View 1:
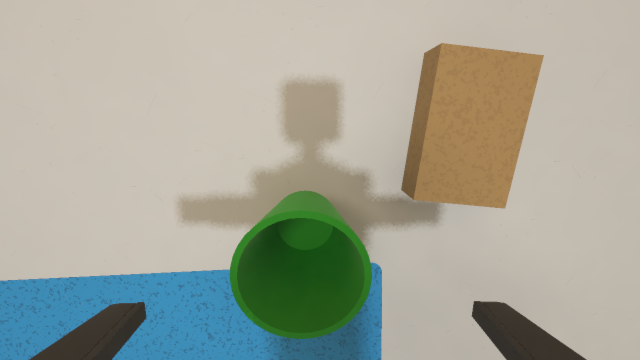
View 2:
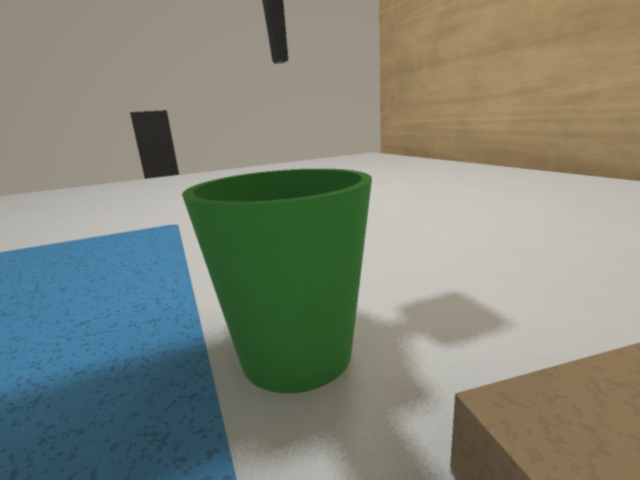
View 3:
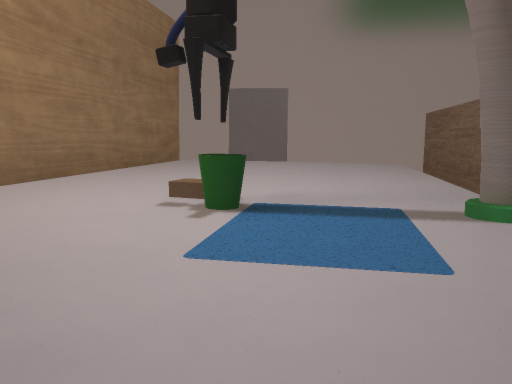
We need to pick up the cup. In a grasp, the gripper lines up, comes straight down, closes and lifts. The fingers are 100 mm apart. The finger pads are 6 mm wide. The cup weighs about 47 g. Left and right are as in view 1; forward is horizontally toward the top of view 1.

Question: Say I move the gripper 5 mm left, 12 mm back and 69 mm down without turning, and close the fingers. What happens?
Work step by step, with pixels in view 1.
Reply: Open fingertips: (212, 245) and (393, 245)
Their height above the table: 53 mm
Way in: clear.
The fingers overlap it by 22 mm from their tips.
Width at the pads: 66 mm
Once gripped, the pads press on it head-on.
Weight: about 47 g
Center of mass: (303, 242), 6 mm horizontally from the middle of where it's gripped
The pads can hold that.
Answer: It's held firmly, and lifts cleanly.

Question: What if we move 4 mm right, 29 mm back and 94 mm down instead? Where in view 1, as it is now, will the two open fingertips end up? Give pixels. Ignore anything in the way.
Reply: (240, 252) and (394, 252)
